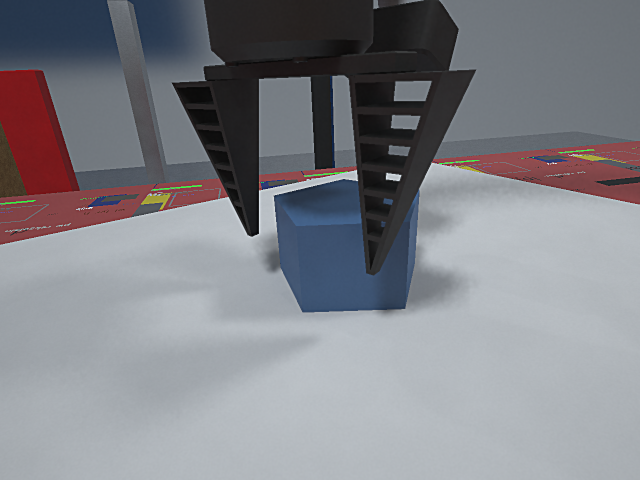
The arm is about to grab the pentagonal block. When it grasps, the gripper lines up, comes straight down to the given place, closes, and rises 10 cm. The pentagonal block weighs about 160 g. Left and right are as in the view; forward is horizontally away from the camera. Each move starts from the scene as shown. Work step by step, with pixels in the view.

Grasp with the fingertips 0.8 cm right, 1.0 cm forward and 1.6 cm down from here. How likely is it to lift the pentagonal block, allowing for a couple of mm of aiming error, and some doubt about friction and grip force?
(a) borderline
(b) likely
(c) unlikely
Open fingertips: [276, 253] and [384, 290]
Their height above the table: 1.4 cm
Way in: a finger hits the pentagonal block at [276, 198].
Answer: c

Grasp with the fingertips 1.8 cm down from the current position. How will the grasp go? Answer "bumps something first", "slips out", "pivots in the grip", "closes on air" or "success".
Open fingertips: [259, 266] and [368, 308]
Their height above the table: 1.2 cm
Way in: clear.
The fingers overlap it by 3.3 cm from their tips.
They meet a corner or a slope.
That's too steep for friction to hold.
Answer: slips out

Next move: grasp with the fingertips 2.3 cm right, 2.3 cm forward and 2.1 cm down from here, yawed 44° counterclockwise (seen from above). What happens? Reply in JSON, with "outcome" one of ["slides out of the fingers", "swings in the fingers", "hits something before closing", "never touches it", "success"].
Open fingertips: [288, 270] and [413, 259]
Their height above the table: 0.9 cm
Way in: a finger hits the pentagonal block at [282, 205].
Answer: {"outcome": "hits something before closing"}

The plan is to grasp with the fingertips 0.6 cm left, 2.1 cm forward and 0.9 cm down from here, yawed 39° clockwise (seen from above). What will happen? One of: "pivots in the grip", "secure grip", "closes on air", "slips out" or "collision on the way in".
Open fingertips: [287, 226] and [308, 281]
Their height above the table: 2.1 cm
Way in: clear.
The fingers overlap it by 2.4 cm from their tips.
Width at the pads: 5.5 cm
Once gripped, the pads press on it about 20° from head-on.
Weight: about 160 g
Center of mass: [348, 239], 2.8 cm horizontally from the middle of where it's gripped
The pads can hold that.
Answer: secure grip

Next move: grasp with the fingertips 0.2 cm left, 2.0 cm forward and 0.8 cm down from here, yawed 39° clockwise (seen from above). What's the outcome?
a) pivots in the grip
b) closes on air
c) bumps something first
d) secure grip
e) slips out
Open fingertips: [293, 224] and [316, 279]
Their height above the table: 2.2 cm
Way in: clear.
The fingers overlap it by 2.3 cm from their tips.
Width at the pads: 5.7 cm
Once gripped, the pads press on it about 20° from head-on.
Weight: about 160 g
Center of mass: [348, 239], 2.5 cm horizontally from the middle of where it's gripped
The pads can hold that.
Answer: d

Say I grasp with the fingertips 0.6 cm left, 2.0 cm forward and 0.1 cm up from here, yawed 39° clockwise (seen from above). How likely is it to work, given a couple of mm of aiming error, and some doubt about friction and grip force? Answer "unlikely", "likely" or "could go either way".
Open fingertips: [287, 210] and [308, 261]
Their height above the table: 3.1 cm
Way in: clear.
The fingers overlap it by 1.3 cm from their tips.
Width at the pads: 5.4 cm
Once gripped, the pads press on it about 20° from head-on.
Weight: about 160 g
Center of mass: [348, 239], 2.8 cm horizontally from the middle of where it's gripped
The pads can hold that.
Answer: likely
